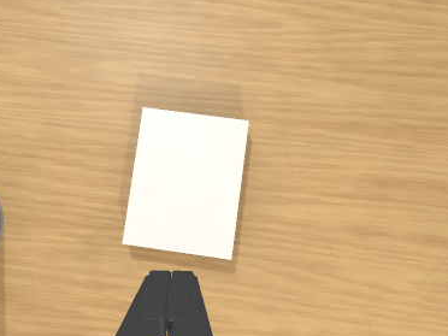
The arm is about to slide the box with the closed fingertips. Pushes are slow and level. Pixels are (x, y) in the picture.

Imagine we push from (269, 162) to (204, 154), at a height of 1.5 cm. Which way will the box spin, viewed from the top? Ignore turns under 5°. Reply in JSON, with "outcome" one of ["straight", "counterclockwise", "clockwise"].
{"outcome": "counterclockwise"}

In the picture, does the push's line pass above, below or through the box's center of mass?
Above it

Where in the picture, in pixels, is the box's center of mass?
(186, 182)

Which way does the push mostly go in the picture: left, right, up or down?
left
